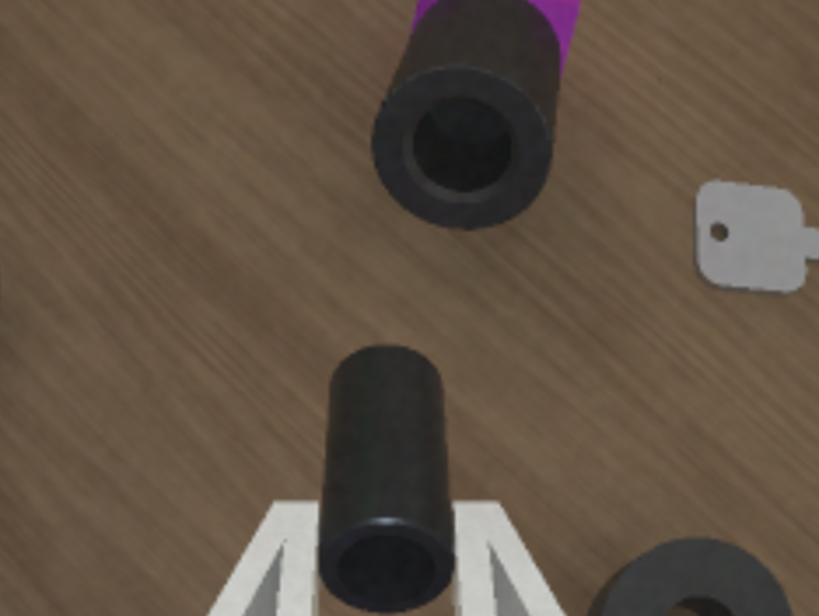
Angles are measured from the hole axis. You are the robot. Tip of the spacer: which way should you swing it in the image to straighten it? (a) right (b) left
a
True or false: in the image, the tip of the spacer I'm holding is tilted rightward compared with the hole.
False
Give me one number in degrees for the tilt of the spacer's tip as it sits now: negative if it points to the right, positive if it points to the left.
+9°
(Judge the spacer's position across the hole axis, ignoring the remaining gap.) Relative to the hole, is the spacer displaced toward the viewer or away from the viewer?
Toward the viewer
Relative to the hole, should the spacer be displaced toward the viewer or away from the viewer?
Away from the viewer
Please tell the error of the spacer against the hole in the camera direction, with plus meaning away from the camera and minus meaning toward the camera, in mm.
-4.1 mm
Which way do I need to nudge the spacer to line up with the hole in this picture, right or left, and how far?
Right, 1.2 mm
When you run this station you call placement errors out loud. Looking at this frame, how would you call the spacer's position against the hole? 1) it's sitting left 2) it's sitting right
1
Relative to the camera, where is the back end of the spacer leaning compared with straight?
Toward the camera
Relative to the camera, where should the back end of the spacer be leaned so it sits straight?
Away from the camera
